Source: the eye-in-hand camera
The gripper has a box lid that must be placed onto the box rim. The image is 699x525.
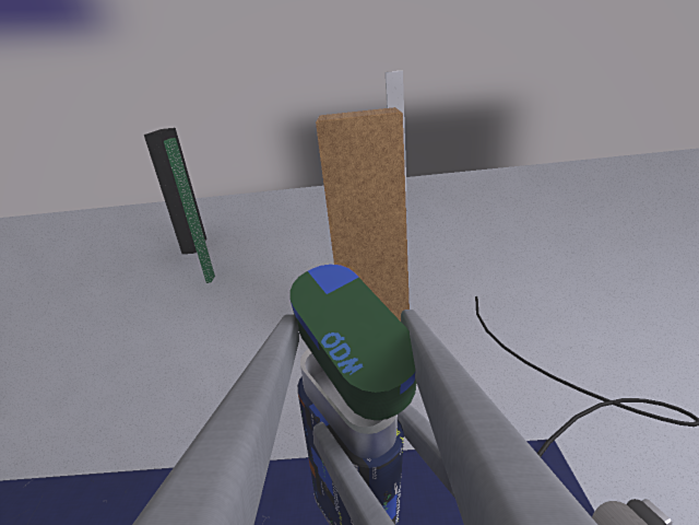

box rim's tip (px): (345, 382)
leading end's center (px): (353, 351)
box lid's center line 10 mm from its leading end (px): (351, 335)
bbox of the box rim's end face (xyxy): [300, 342, 397, 434]
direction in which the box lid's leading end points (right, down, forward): [0.06, 0.70, 0.71]
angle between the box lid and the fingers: 58 degrees
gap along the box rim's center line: 20.2 mm
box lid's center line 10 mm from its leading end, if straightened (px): (352, 330)
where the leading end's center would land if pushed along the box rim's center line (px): (354, 388)
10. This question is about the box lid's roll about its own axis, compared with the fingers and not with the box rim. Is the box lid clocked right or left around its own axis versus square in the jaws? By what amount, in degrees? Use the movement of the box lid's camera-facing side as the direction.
31 degrees right
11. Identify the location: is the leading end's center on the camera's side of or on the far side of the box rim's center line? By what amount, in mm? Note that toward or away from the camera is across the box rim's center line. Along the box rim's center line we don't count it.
3.3 mm to the camera's side
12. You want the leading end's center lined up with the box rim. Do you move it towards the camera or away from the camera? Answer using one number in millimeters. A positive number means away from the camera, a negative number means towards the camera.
+3.3
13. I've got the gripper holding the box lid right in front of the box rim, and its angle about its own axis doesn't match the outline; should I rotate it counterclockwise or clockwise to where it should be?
Rotate it 3° counterclockwise.
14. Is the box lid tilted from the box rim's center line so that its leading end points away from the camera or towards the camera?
away
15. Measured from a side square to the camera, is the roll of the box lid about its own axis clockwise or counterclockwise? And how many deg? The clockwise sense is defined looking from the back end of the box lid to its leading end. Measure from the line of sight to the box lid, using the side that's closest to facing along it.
29 degrees counterclockwise
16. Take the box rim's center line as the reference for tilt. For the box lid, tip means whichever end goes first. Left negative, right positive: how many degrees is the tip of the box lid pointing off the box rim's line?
2°
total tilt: 13 degrees
